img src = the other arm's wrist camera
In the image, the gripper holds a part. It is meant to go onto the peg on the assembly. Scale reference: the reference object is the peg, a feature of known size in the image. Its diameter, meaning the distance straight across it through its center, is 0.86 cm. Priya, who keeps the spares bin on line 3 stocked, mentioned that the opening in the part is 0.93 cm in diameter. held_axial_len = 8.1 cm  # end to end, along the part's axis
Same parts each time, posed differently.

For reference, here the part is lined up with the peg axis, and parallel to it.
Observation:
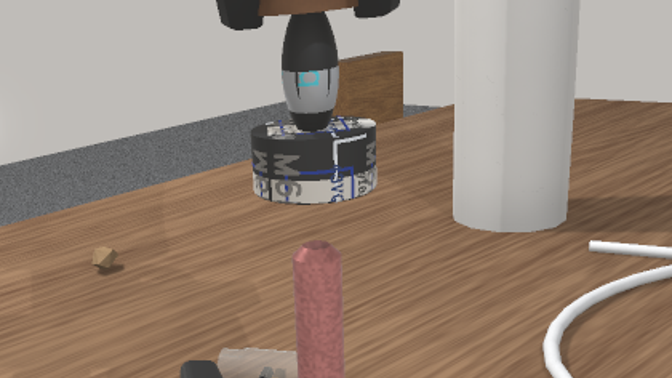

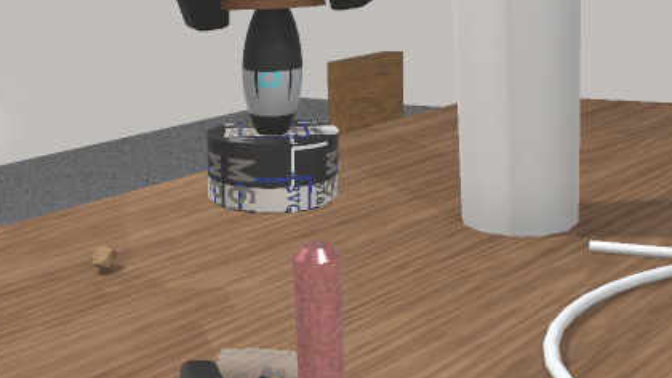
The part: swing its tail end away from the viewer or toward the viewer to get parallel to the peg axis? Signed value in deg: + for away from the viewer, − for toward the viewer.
0

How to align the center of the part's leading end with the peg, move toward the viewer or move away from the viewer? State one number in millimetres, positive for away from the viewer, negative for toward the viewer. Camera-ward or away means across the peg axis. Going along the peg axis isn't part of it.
8.6

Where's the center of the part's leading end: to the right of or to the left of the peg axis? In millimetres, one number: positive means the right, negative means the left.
-7.0

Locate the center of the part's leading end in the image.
[271, 195]

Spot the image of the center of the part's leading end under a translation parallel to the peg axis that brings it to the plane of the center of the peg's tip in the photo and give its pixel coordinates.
[275, 263]

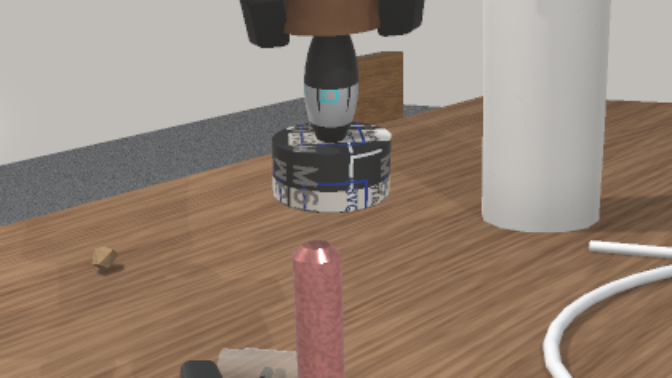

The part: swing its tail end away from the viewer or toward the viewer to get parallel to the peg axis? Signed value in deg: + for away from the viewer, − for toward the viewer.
5

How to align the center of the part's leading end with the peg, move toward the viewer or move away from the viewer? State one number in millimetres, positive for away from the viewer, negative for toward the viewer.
-8.3

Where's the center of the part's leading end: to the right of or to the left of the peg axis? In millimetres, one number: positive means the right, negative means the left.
2.7

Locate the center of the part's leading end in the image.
[330, 192]

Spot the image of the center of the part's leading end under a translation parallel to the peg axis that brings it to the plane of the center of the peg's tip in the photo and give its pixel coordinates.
[331, 229]

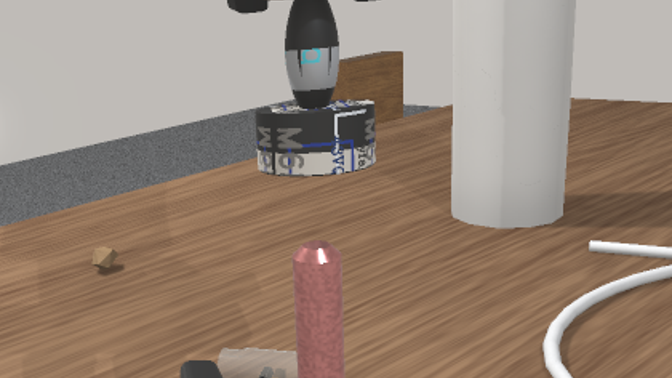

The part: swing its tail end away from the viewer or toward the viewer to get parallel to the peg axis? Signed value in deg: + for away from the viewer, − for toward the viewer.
-4

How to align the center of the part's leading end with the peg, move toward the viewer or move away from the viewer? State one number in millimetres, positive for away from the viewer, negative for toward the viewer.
-7.0

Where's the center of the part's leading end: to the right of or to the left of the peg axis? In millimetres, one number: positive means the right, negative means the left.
0.4

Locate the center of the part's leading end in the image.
[316, 166]

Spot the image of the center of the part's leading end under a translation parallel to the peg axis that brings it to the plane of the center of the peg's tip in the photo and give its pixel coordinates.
[318, 232]

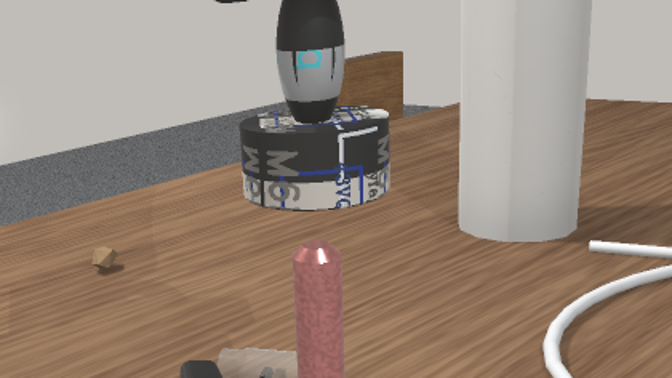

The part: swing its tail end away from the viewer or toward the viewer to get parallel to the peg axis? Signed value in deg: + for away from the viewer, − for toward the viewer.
0

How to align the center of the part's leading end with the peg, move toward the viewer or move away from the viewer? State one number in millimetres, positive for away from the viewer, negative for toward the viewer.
20.0

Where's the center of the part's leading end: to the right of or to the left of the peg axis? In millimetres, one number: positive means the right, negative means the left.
0.1

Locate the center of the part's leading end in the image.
[315, 191]

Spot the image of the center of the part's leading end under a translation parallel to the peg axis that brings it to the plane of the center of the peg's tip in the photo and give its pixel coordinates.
[318, 288]

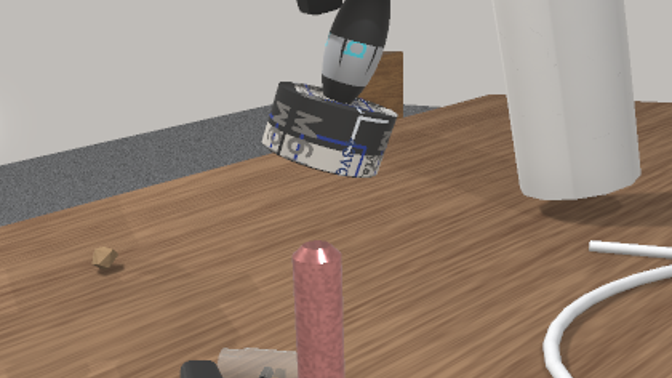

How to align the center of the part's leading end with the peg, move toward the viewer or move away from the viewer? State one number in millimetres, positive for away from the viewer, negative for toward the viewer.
-4.0

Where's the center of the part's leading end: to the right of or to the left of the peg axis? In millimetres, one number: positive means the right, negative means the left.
0.9

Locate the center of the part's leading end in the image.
[318, 157]

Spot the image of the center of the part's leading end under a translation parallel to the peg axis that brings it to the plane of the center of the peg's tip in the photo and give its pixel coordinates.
[321, 237]

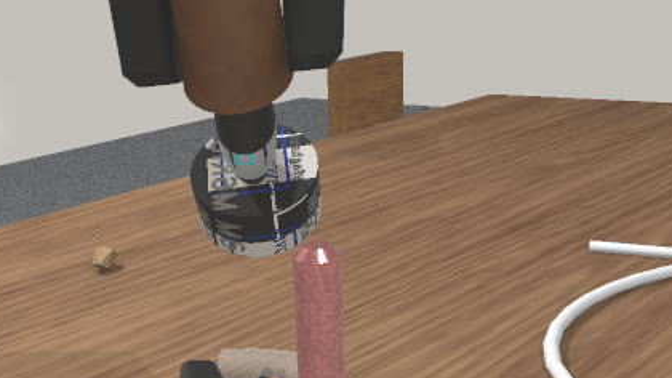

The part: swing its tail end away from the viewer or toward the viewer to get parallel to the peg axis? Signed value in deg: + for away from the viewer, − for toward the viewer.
33

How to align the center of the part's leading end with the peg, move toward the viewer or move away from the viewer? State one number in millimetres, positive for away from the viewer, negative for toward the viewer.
2.9

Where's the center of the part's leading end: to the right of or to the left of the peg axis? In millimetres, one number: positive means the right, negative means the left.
-9.4

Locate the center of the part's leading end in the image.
[259, 210]

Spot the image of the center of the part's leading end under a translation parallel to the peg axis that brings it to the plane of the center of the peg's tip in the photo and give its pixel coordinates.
[262, 252]
